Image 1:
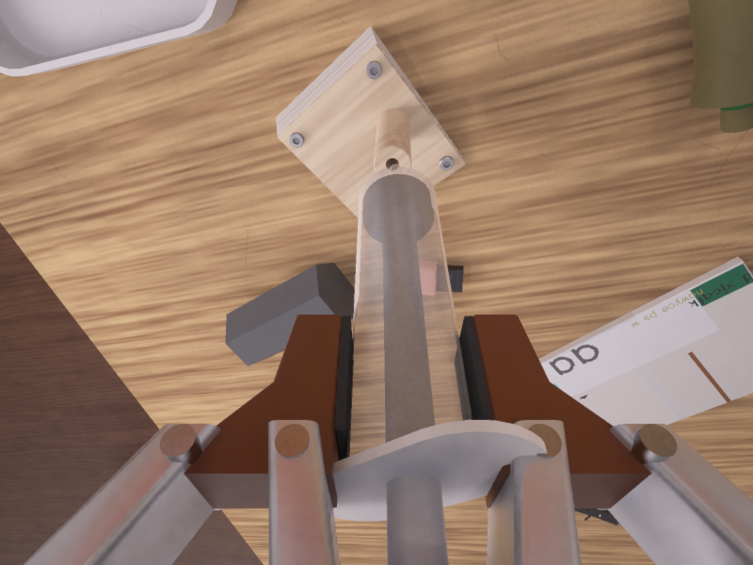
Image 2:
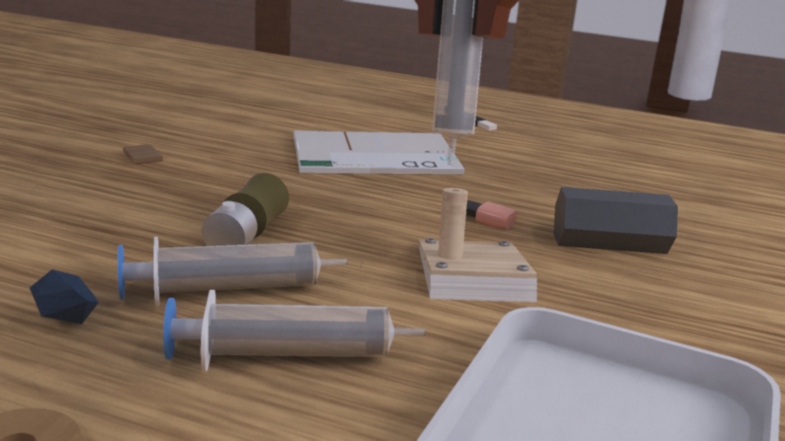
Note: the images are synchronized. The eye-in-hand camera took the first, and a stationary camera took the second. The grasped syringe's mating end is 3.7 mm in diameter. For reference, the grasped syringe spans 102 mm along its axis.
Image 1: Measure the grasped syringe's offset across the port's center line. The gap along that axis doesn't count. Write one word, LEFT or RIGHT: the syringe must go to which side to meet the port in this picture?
LEFT
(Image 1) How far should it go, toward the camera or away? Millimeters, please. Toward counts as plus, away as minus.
-5.0 mm
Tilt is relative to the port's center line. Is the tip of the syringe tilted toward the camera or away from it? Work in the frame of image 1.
toward
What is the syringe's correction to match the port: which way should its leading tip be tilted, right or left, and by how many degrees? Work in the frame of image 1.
Right, 2.1 degrees
